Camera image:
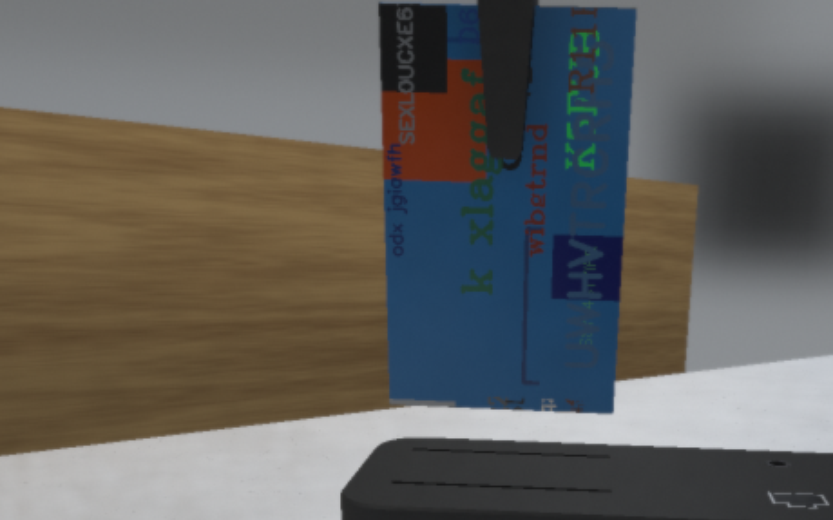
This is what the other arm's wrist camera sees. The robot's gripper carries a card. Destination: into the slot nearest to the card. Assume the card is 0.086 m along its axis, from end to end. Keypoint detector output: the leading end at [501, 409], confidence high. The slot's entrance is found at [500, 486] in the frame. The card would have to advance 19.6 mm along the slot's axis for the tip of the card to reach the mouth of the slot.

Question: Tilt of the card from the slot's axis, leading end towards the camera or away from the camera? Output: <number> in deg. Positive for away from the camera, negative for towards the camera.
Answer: 0
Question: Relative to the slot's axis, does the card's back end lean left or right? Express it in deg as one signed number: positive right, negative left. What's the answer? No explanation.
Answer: 0
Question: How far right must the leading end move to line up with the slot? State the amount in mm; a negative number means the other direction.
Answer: 0.0
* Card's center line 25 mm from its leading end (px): [502, 303]
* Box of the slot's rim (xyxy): [392, 481, 608, 492]
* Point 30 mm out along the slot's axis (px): [501, 366]
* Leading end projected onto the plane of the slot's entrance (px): [500, 486]
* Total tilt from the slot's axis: 0 degrees
